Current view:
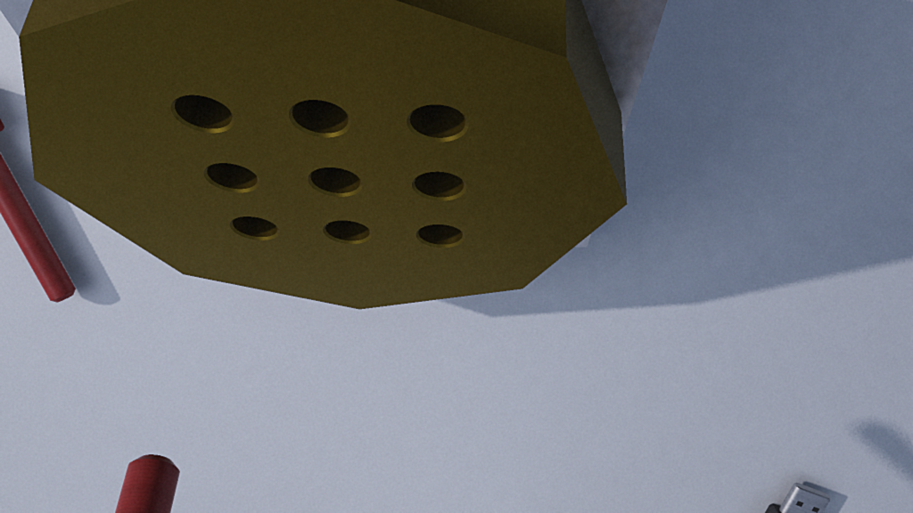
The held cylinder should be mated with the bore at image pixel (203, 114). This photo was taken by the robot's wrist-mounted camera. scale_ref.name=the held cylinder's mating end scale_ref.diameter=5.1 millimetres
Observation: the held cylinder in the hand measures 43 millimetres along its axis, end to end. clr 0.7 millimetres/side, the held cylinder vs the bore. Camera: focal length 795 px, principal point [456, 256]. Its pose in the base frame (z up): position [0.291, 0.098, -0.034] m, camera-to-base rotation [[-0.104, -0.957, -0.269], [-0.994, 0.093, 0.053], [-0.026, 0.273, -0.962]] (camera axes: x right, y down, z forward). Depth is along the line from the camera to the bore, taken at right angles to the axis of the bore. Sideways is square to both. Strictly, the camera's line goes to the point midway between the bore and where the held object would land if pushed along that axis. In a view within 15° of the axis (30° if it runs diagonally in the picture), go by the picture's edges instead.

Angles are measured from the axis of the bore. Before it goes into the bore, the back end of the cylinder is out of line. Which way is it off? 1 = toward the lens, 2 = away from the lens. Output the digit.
1
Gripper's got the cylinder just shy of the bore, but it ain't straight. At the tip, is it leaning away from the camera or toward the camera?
Away
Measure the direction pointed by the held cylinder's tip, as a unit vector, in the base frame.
[0.58, -0.04, -0.81]
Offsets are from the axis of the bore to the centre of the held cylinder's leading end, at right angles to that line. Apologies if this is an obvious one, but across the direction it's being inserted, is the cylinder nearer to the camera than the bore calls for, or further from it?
further
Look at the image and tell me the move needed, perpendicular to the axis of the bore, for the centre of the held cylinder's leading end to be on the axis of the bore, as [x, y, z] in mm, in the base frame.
[5.1, -0.4, 5.5]
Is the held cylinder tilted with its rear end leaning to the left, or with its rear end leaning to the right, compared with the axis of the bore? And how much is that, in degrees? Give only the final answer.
Left, 2°
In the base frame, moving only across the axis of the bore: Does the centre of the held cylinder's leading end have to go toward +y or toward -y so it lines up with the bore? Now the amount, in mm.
-y, 0.4 mm
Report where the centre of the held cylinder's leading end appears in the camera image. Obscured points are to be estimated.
[156, 461]
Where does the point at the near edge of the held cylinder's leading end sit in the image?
[157, 454]
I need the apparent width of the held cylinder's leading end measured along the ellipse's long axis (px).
34 px
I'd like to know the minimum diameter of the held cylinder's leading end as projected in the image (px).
13 px
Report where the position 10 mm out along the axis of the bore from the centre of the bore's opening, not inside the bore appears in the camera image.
[185, 188]
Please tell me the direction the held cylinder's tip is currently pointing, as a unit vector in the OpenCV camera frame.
[0.00, -0.78, 0.62]
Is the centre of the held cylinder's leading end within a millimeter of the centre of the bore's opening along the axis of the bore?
No
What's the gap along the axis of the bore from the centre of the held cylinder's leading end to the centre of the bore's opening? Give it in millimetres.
38.0 mm
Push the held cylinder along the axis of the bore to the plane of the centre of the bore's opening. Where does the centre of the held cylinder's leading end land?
[222, 151]
